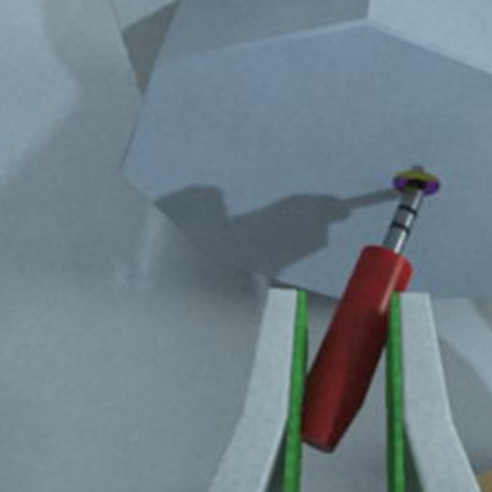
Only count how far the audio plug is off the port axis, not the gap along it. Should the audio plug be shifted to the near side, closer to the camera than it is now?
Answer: Yes
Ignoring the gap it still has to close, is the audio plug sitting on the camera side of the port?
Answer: No
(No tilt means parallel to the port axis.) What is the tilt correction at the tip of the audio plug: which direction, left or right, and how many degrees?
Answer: Left, 16°
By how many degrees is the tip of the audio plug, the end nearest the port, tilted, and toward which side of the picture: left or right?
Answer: 16° to the right
